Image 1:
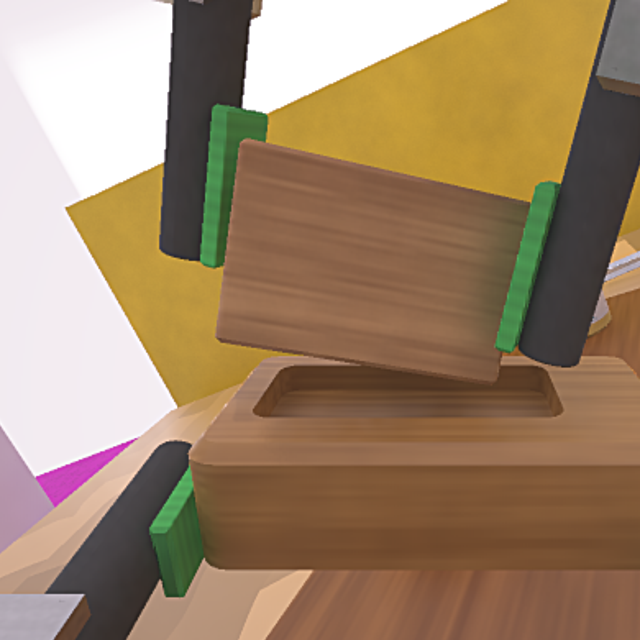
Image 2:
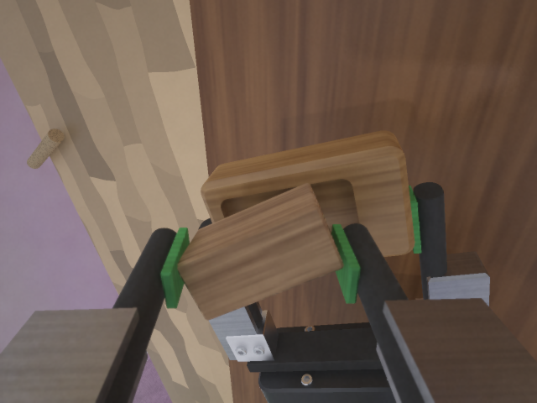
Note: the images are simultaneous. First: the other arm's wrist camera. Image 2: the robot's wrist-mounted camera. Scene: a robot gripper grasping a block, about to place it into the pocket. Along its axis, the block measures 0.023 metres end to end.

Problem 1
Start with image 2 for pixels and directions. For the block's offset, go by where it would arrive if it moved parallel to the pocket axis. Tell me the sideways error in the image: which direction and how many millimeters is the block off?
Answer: Left, 6.4 mm
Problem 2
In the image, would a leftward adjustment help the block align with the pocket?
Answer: No
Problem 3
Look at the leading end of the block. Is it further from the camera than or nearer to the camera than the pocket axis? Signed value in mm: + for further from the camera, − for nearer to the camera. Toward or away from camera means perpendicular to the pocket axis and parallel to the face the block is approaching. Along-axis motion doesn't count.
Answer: +3.1
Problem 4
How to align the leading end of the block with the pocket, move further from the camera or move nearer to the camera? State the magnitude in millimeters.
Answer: nearer, 3.1 mm
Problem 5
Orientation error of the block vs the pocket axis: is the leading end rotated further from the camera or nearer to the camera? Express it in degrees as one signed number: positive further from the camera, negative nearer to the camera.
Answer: +13.8
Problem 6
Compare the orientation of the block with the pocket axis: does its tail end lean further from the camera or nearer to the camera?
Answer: nearer
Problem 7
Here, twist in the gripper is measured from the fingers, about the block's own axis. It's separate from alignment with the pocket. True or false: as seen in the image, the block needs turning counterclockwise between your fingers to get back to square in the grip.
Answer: False
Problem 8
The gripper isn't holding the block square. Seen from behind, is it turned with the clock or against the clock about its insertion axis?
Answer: It's turned against the clock.
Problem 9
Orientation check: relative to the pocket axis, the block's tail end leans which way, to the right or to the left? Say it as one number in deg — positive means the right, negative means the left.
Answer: +5.1
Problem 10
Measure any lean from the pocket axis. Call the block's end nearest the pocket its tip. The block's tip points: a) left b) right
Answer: a
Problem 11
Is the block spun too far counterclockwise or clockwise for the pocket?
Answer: Counterclockwise
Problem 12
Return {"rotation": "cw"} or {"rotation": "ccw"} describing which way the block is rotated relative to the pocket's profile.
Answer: {"rotation": "ccw"}
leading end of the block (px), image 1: (357, 354)
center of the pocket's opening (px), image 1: (411, 388)
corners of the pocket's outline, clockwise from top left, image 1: (283, 364), (544, 364), (567, 418), (246, 418)
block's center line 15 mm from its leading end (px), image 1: (377, 242)
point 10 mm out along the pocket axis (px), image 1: (409, 317)
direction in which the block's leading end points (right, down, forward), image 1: [-0.19, 0.96, 0.20]
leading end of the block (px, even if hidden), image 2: (263, 230)
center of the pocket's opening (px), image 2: (289, 219)
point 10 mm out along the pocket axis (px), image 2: (284, 238)
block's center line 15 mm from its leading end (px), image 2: (260, 252)
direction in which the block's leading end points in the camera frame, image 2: [0.03, -0.28, 0.96]
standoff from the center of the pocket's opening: 4.8 mm
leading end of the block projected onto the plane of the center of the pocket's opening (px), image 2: (266, 221)
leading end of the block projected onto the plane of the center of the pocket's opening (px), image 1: (359, 387)
